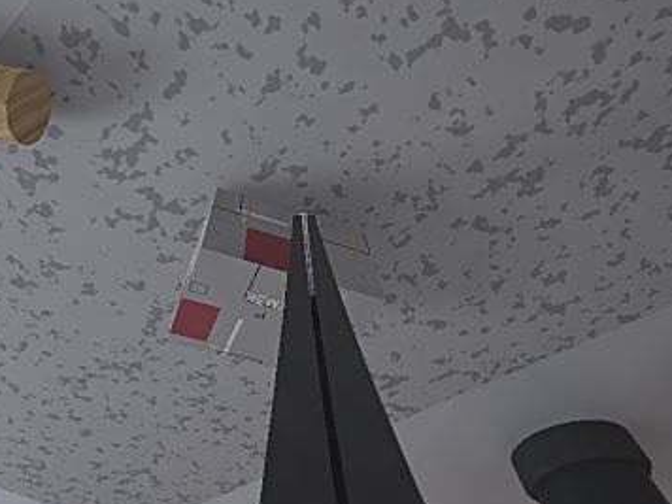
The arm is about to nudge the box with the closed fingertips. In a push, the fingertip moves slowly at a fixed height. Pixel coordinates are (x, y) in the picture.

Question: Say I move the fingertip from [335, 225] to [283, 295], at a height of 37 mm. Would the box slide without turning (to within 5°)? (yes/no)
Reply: yes
